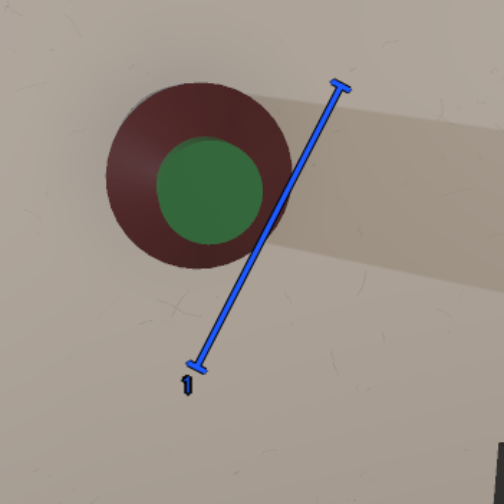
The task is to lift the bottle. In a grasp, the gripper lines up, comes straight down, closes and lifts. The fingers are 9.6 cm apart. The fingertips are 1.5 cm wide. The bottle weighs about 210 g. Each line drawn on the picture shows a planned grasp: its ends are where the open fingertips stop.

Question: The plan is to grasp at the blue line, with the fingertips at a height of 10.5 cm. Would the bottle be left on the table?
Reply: Yes
